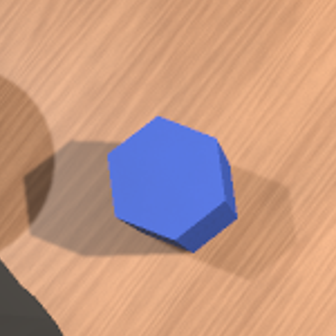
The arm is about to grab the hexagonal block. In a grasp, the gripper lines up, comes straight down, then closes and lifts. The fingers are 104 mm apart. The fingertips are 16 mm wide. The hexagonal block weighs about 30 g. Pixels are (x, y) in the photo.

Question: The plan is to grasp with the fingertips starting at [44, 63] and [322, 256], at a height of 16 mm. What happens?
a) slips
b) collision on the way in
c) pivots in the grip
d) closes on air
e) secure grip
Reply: e
